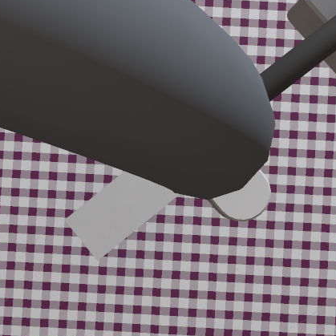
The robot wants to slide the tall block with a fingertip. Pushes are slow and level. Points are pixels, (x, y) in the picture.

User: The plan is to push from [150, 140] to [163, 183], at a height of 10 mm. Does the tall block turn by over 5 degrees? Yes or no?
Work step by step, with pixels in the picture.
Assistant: In the picture, it goes mostly down.
The center of mass is at [123, 206].
The push's line passes right of the center of mass.
Pushing down, right of the center of mass, turns it clockwise.
Answer: Yes
